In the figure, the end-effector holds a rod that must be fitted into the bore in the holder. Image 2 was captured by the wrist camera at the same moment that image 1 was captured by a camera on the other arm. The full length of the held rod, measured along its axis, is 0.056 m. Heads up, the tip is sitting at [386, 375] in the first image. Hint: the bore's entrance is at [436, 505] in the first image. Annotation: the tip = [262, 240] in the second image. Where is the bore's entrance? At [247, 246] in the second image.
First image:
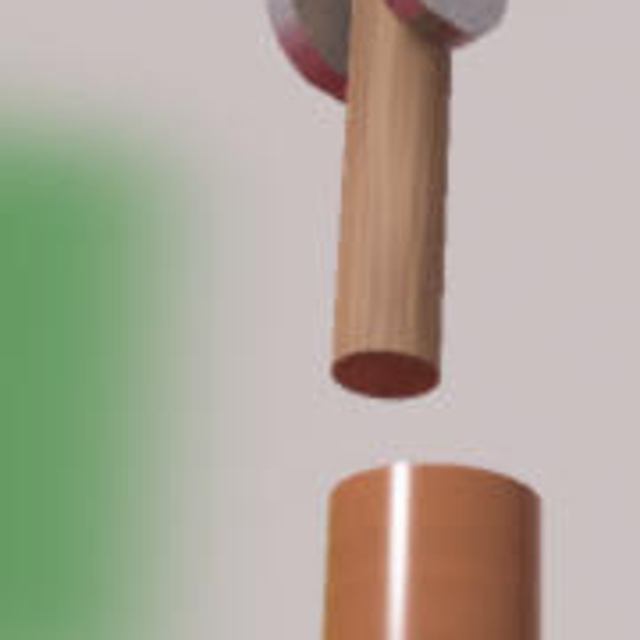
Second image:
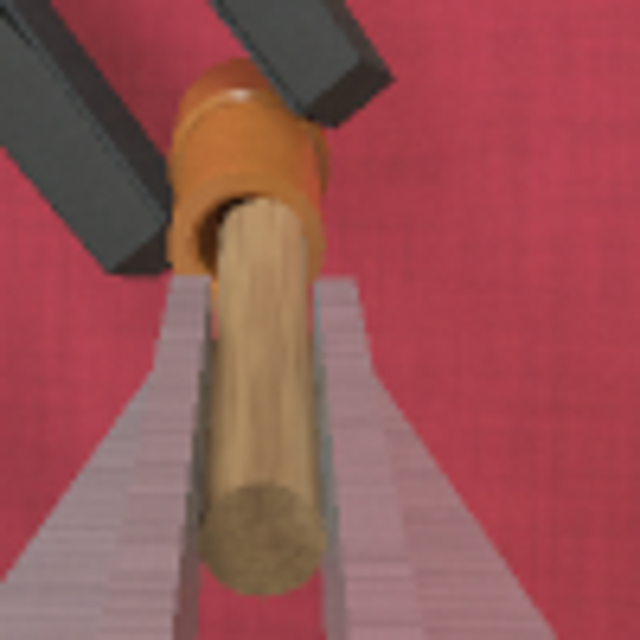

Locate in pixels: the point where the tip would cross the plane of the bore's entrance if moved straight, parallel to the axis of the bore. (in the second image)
[263, 209]
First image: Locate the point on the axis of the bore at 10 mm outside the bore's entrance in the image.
[439, 380]
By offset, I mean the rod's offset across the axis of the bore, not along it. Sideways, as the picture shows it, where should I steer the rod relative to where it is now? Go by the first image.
Further right
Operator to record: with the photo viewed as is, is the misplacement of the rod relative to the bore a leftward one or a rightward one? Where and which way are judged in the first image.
Leftward
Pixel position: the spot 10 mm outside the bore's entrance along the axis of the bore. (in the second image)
[245, 280]
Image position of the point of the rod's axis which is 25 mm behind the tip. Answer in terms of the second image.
[262, 345]
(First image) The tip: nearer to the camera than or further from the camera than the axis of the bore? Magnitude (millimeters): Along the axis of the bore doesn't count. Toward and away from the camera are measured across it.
1 mm nearer
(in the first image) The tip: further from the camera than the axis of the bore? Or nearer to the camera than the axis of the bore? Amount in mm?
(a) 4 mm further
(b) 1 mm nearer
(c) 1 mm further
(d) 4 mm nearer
b
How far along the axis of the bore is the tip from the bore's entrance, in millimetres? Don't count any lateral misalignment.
9 mm
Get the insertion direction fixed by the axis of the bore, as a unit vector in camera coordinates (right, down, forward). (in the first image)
[0.00, 0.96, -0.29]
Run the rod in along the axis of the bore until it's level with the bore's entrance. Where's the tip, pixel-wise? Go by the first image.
[381, 495]
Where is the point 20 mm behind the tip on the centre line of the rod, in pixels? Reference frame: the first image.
[397, 142]
